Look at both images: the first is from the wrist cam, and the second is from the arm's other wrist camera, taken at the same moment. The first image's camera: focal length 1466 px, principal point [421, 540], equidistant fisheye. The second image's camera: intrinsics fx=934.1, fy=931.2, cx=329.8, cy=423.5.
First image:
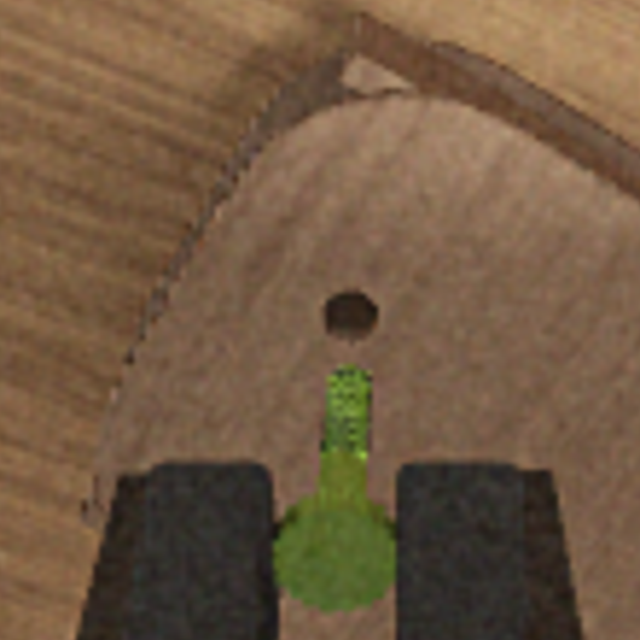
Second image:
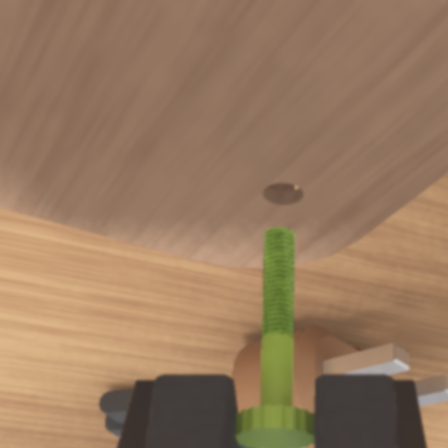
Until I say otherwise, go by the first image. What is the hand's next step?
Shift the gripped bolt 3 mm towards the camera. Then push it straight in.
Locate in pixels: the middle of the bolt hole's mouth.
[350, 316]
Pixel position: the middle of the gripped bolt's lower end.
[350, 383]
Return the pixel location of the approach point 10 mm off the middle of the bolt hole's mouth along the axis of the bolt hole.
[345, 367]
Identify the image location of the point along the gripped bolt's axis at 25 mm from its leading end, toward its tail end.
[336, 546]
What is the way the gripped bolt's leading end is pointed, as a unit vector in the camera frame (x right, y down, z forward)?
[0.00, -0.58, 0.82]
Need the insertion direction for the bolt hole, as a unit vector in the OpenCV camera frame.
[0.00, -0.58, 0.82]
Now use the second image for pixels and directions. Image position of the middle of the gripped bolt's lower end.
[279, 234]
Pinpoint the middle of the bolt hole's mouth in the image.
[283, 194]
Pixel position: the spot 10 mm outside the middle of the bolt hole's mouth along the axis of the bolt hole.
[281, 262]
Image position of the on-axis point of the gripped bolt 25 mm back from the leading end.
[276, 423]
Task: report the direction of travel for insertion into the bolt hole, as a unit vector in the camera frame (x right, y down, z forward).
[0.00, -0.95, 0.31]
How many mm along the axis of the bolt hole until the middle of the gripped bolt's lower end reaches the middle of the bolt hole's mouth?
8 mm
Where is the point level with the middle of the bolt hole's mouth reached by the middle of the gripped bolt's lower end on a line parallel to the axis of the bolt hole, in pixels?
[280, 181]
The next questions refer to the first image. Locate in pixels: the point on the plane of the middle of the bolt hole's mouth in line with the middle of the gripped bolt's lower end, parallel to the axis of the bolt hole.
[353, 344]
